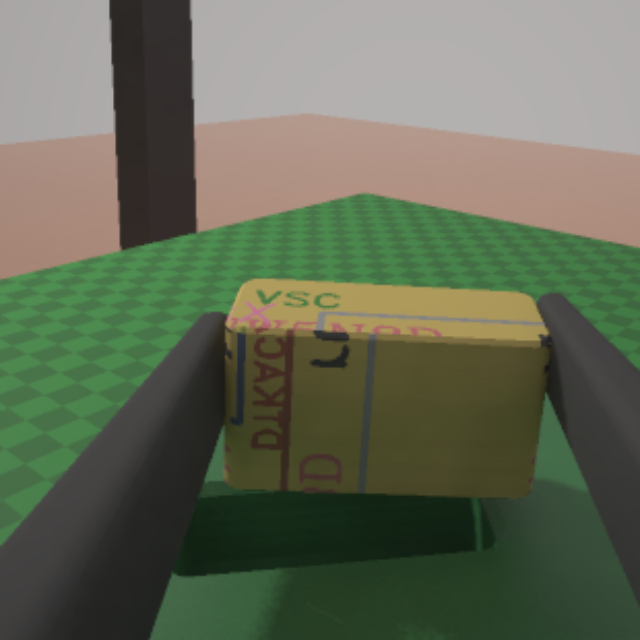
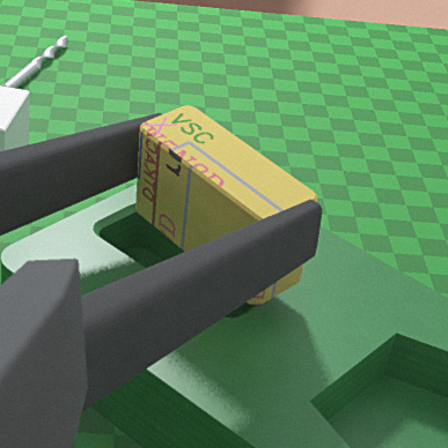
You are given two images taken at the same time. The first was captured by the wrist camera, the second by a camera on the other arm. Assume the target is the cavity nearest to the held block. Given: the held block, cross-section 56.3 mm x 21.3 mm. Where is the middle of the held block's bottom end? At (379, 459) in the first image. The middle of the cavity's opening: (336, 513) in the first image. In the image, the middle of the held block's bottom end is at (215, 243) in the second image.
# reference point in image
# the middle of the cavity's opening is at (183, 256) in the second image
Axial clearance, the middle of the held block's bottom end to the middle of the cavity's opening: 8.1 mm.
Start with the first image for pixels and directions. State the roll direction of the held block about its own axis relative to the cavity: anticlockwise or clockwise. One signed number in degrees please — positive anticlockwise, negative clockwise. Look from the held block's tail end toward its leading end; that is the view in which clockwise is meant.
-6
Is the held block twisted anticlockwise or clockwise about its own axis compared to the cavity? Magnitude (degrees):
Clockwise, 6°
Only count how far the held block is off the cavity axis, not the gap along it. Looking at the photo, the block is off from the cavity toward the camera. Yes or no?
No
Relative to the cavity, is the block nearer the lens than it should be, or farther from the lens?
Farther
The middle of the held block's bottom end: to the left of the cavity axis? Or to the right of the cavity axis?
Right
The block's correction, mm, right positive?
-8.0 mm
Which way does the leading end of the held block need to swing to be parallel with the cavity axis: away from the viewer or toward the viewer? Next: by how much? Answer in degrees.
Toward, 5°
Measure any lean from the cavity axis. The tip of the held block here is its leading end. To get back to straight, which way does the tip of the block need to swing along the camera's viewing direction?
Toward the camera
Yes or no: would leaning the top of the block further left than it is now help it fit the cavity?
yes
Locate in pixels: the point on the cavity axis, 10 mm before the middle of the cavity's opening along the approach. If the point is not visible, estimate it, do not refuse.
(336, 465)
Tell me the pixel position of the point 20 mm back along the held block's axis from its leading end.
(386, 365)
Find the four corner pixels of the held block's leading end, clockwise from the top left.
(243, 422), (511, 433), (530, 499), (224, 489)
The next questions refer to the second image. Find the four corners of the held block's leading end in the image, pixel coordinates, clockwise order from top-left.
(133, 208), (181, 186), (302, 279), (253, 307)
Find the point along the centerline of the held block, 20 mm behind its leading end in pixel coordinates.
(222, 191)
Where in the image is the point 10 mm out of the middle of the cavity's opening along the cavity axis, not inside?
(186, 230)
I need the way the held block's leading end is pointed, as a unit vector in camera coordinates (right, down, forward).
[-0.07, 0.73, 0.68]
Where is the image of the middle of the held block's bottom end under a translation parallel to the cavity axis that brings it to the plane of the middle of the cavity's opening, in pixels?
(212, 264)
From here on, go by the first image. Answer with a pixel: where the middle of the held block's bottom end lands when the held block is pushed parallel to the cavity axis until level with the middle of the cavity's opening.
(378, 497)
